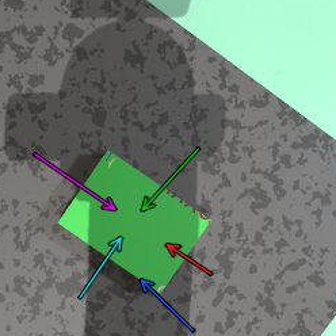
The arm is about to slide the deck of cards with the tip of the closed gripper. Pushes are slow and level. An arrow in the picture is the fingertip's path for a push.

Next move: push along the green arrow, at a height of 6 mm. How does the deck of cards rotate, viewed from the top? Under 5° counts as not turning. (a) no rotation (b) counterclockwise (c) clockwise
a
